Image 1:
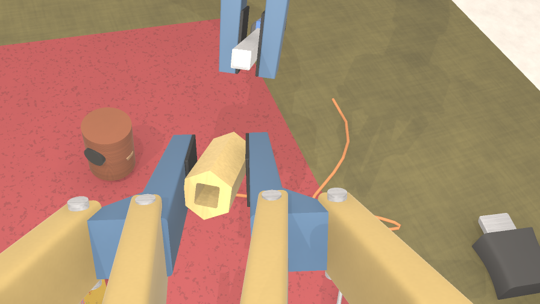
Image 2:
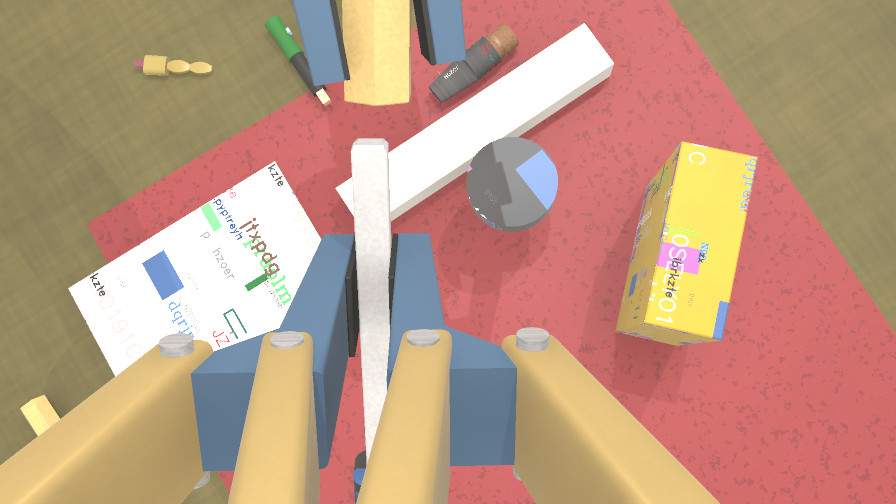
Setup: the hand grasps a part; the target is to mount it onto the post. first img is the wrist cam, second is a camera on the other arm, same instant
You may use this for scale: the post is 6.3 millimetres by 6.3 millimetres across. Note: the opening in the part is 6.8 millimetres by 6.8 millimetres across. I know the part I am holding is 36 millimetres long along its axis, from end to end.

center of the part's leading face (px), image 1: (231, 152)
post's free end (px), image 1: (240, 60)
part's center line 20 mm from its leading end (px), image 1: (218, 174)
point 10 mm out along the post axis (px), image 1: (235, 65)
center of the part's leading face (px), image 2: (378, 98)
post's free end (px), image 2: (369, 141)
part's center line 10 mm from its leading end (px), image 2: (377, 50)
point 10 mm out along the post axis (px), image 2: (367, 85)
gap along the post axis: 0.4 mm
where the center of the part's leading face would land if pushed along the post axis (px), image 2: (378, 100)
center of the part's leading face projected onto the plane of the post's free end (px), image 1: (231, 152)
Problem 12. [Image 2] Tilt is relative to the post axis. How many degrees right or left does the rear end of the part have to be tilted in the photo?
2° left.
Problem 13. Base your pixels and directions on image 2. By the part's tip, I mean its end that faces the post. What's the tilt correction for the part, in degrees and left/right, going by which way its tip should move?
2° right
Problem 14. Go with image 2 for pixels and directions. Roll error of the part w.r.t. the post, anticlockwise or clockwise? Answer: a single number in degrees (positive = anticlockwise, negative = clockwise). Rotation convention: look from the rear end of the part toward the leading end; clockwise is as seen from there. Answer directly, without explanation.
-2
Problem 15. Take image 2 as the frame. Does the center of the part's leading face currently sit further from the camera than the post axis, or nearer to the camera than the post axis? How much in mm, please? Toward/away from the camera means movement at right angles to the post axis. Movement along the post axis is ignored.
31.8 mm further
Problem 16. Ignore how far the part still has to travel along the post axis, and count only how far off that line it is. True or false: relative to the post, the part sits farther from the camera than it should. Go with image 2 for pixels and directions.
True
